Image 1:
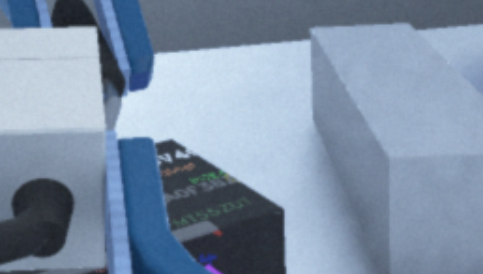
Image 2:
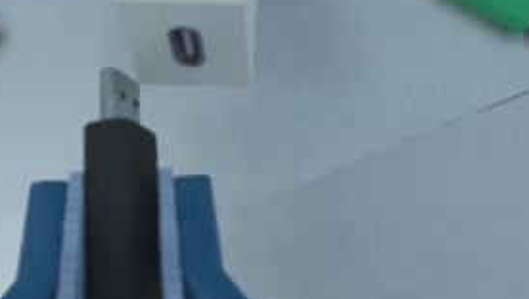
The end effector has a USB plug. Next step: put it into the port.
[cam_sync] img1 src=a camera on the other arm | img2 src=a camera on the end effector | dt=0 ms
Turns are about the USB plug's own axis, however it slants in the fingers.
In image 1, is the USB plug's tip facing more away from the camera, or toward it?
toward
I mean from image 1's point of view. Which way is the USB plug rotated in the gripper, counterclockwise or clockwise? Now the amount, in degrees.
clockwise, 25 deg
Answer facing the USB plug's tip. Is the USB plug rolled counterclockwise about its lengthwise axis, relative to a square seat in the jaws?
no
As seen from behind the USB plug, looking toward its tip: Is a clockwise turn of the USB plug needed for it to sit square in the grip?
yes
